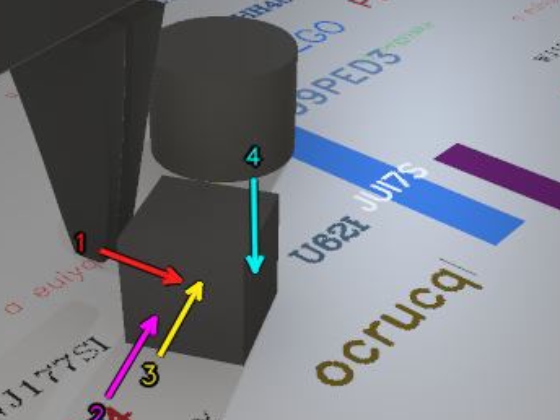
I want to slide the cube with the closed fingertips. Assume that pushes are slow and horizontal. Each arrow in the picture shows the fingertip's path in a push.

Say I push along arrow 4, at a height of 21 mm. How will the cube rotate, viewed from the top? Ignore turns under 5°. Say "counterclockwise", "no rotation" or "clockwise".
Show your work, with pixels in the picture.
The push goes from [253, 180] to [255, 270].
In the picture, it goes mostly down.
The center of mass is at [202, 268].
The push's line passes right of the center of mass.
Pushing down, right of the center of mass, turns it clockwise.
Answer: clockwise
